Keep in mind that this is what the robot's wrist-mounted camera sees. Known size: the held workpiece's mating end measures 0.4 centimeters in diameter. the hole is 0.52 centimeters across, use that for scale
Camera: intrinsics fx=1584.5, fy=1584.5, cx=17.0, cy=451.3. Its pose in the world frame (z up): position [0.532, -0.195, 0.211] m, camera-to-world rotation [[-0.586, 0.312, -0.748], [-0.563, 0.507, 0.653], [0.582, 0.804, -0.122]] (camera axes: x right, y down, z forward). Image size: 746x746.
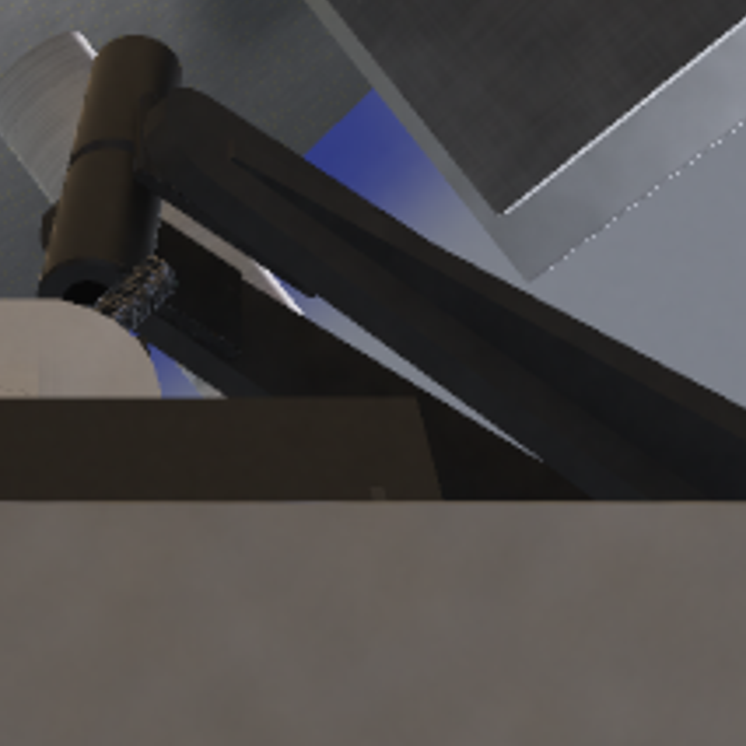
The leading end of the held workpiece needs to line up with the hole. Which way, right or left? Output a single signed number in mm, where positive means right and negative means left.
-6
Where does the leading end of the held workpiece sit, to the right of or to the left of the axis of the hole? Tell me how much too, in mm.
Right, 6 mm
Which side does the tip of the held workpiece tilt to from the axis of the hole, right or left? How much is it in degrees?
Right, 29°
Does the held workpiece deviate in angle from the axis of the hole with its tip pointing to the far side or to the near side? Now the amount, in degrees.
Near side, 5°
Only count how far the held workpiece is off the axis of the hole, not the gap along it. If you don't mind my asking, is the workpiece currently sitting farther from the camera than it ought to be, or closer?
closer
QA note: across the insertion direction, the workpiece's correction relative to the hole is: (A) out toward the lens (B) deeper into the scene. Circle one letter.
B
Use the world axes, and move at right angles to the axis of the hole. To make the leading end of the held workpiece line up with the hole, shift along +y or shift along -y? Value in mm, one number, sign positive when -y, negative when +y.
-8
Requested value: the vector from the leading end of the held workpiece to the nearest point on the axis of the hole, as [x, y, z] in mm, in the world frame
[1.1, 7.7, -1.7]
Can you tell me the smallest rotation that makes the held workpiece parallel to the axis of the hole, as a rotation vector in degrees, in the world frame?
[10, -23, -16]
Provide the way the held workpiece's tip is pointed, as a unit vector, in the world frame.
[-0.94, -0.31, -0.16]
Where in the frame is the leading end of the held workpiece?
(159, 275)
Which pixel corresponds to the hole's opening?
(90, 303)
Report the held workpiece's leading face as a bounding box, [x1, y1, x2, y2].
[140, 255, 177, 294]
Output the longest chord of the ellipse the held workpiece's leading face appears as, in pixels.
46 px
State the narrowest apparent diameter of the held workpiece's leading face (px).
29 px
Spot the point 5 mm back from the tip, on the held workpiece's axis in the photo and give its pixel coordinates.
(125, 306)
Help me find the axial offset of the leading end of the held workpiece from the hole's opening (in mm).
1 mm
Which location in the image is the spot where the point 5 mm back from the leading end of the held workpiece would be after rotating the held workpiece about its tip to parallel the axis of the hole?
(153, 312)
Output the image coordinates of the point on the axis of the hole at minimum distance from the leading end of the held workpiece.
(88, 312)
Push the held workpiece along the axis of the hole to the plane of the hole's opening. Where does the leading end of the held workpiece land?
(160, 265)
